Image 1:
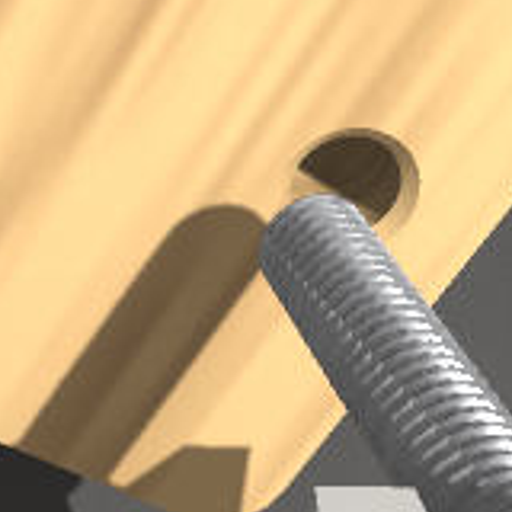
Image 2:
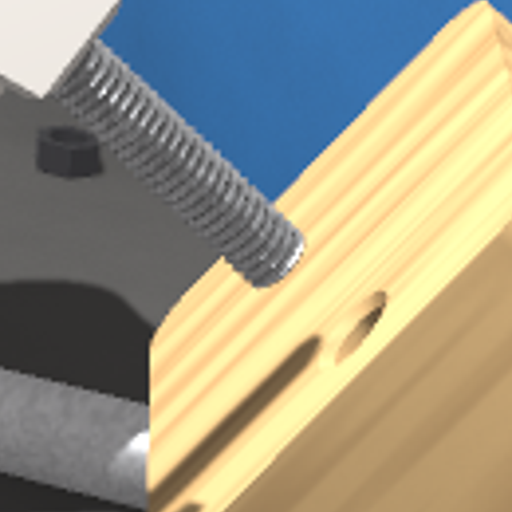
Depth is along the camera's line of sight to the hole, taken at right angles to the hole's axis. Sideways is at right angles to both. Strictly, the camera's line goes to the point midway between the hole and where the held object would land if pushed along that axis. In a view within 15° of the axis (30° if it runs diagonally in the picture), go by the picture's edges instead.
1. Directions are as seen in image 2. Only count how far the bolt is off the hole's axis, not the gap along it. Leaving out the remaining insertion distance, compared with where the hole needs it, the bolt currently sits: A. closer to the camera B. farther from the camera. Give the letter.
B

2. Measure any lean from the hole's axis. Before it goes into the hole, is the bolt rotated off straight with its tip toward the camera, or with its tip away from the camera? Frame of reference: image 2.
It's rotated with its tip away from the camera.

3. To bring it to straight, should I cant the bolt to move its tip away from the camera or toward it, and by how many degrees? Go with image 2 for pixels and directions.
Tip toward the camera, 10.1°

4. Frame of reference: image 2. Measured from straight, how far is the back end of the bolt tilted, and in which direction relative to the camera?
10.1°, toward the camera

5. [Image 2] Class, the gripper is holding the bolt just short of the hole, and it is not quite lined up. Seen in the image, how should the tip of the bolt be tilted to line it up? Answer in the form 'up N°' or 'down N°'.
up 3.1°

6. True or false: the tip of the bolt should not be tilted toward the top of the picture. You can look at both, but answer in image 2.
False

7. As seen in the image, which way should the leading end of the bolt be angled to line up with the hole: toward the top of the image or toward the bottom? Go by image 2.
top
